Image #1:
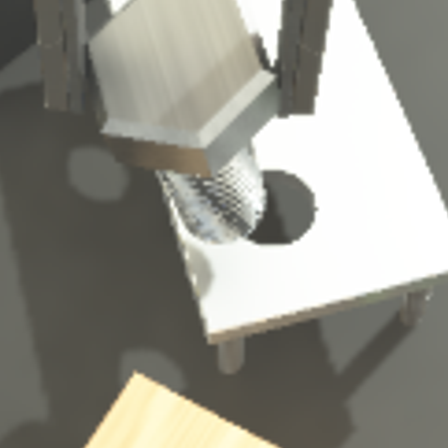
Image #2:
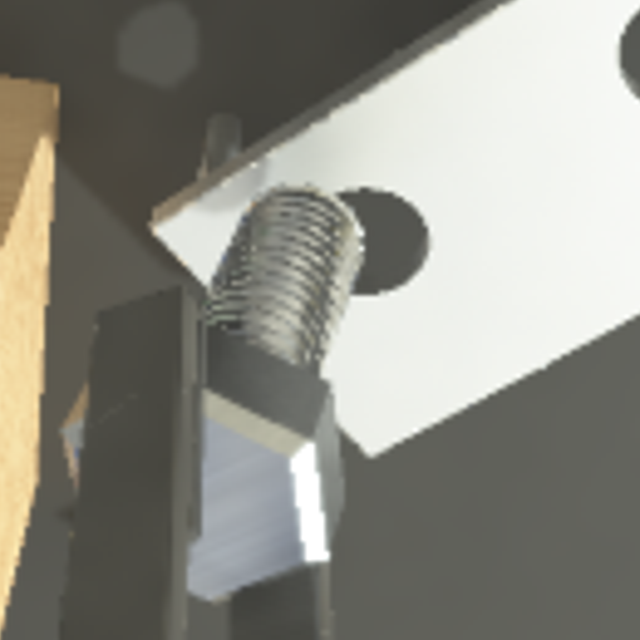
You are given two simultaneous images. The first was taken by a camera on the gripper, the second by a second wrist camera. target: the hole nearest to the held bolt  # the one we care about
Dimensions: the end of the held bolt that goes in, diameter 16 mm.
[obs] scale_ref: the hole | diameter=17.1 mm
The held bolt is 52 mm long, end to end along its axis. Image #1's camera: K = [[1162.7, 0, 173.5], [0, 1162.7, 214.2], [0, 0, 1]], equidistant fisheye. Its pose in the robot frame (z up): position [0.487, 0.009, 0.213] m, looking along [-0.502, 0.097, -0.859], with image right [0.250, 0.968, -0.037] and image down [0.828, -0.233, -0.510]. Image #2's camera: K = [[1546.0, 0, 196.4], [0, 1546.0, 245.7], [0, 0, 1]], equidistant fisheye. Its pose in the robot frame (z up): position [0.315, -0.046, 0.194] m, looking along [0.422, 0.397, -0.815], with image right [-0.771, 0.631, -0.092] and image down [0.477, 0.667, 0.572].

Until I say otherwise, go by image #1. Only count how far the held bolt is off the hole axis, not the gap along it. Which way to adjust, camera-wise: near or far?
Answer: Far.
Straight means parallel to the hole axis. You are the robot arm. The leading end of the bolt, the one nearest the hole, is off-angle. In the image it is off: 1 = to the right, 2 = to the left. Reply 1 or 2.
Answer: 1
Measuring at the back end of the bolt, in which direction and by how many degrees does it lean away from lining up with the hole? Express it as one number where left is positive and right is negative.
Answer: +7°
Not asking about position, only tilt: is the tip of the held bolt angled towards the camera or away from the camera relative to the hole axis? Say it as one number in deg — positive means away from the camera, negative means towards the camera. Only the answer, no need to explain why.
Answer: 8
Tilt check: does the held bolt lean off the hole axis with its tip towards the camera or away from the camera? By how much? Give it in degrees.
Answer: away, 8°
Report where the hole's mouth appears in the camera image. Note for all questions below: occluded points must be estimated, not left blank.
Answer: (271, 206)
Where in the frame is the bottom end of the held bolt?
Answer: (222, 204)
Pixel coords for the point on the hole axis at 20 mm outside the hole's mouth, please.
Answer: (275, 146)
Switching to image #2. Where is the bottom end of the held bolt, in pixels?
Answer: (303, 236)
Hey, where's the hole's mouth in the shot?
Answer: (365, 243)
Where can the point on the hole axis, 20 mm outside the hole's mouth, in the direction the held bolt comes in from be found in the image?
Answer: (364, 338)
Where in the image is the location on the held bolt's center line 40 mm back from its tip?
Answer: (221, 431)
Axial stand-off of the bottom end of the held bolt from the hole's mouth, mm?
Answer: 8.7 mm
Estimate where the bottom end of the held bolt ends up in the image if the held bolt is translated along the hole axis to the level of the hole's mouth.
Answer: (305, 198)
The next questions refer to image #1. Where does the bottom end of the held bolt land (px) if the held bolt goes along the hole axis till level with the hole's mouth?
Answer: (222, 229)
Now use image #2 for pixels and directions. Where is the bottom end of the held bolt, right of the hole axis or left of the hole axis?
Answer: left
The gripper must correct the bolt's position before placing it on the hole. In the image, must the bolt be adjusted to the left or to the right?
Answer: To the right
